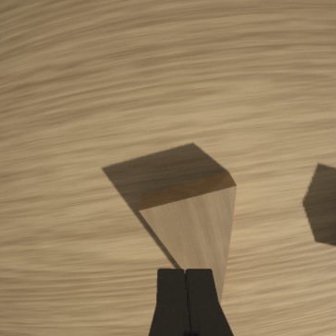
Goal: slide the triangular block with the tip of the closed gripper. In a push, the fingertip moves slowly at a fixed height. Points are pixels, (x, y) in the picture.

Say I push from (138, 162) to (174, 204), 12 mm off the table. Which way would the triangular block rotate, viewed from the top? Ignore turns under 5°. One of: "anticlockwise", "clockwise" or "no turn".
no turn
